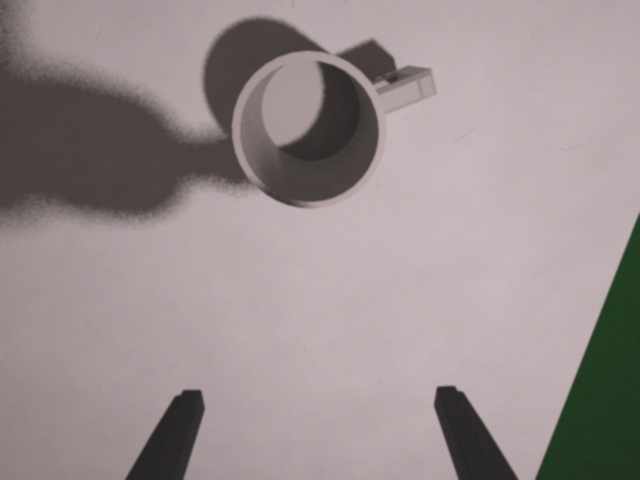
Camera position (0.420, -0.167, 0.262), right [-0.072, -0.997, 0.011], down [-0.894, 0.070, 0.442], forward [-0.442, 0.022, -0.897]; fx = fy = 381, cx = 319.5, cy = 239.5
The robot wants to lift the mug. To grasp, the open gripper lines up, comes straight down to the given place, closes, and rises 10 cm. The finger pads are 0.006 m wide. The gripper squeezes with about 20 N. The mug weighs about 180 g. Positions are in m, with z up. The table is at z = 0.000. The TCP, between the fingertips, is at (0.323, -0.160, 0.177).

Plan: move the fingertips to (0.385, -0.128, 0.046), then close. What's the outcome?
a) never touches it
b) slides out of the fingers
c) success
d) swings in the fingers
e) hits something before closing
c

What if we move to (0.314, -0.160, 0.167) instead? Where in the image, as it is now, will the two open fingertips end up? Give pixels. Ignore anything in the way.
(217, 392) and (424, 389)

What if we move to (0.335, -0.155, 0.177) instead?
(179, 373) and (420, 369)

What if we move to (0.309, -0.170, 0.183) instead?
(237, 446) and (465, 442)

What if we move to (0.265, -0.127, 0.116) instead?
(194, 385) and (331, 383)
